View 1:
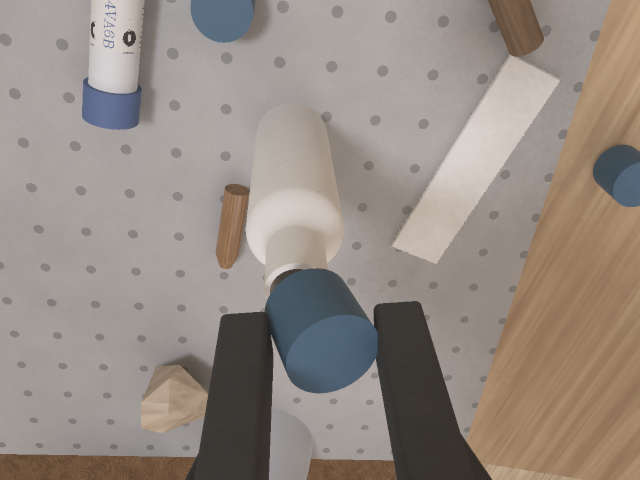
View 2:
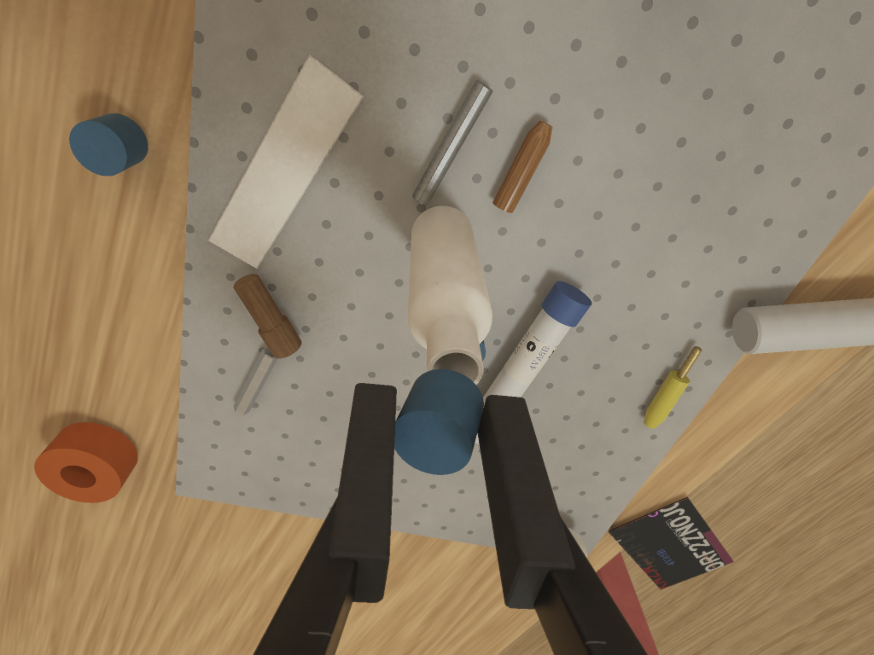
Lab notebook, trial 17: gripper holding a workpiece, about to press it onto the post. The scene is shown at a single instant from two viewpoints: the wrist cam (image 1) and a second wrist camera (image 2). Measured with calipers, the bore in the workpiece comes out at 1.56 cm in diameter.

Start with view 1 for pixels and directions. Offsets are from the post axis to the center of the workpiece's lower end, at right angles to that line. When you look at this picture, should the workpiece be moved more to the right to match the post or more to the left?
left
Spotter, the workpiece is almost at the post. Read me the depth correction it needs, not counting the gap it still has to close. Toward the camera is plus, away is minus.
-3 mm
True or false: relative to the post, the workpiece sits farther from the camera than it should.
False
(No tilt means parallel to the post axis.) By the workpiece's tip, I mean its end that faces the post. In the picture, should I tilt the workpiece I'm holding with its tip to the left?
No
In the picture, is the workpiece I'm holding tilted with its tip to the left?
Yes
